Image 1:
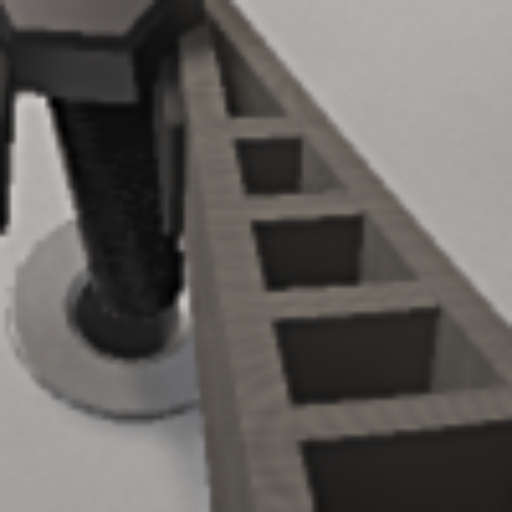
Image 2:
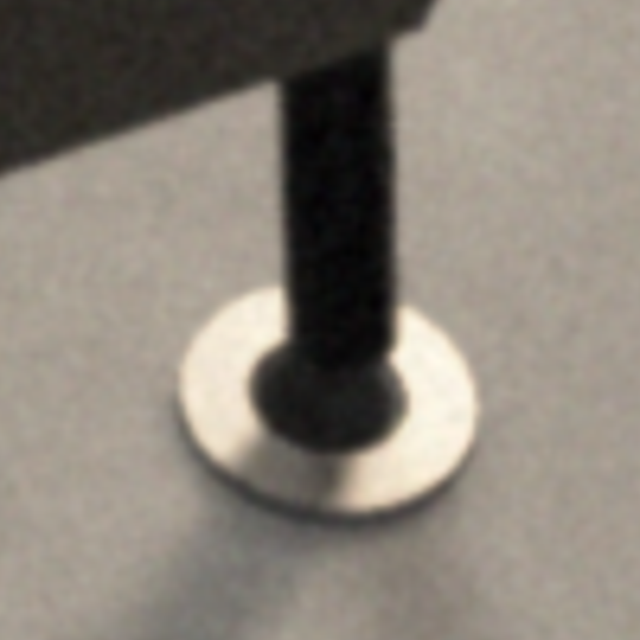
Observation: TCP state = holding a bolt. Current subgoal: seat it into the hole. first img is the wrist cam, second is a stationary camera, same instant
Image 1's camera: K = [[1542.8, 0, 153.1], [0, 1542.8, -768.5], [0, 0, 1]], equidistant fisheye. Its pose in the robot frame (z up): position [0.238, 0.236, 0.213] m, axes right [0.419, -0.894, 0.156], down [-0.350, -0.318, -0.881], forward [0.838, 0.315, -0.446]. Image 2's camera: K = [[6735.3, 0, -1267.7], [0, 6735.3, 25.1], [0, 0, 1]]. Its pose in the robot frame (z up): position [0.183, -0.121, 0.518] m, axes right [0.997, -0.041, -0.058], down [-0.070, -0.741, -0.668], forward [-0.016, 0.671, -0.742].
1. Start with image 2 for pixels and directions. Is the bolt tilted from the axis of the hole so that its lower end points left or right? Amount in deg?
right, 9°

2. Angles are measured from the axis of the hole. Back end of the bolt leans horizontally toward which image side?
Left

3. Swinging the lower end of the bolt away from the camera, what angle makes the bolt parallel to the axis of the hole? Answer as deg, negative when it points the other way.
9

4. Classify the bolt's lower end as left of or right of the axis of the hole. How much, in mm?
right, 0.3 mm
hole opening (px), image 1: (129, 309)
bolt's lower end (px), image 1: (139, 281)
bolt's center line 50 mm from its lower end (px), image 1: (94, 34)
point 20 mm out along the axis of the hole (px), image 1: (159, 235)
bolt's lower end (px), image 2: (341, 341)
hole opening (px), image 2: (328, 395)
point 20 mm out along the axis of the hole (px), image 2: (355, 248)
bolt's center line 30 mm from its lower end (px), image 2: (334, 69)
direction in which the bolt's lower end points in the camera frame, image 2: [0.16, 0.79, 0.59]
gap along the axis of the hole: 7.0 mm
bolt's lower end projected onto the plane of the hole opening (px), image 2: (332, 392)
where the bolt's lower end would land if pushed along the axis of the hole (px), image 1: (129, 306)

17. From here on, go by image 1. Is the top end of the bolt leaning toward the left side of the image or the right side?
Left side

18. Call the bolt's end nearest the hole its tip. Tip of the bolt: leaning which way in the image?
Right
